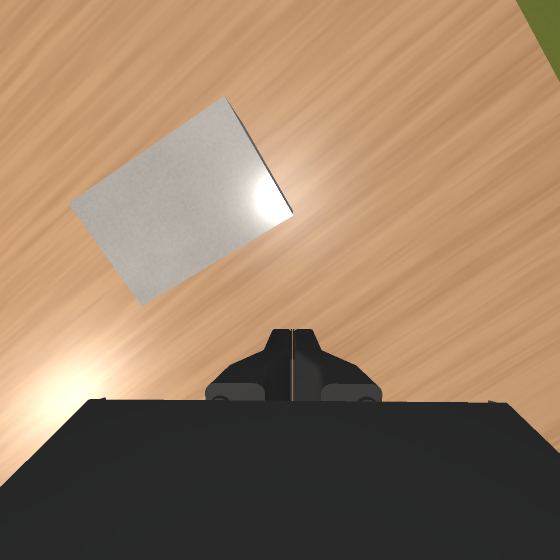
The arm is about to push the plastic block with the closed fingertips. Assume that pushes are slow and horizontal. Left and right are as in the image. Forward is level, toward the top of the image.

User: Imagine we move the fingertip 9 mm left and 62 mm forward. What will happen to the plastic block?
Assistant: It slides, and turns counterclockwise by about 45° (seen from above).

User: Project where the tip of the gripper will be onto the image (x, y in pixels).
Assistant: (267, 188)

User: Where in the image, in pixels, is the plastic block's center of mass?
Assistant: (196, 207)

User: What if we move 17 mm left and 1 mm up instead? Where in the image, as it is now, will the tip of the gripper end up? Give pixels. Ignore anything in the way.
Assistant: (247, 358)
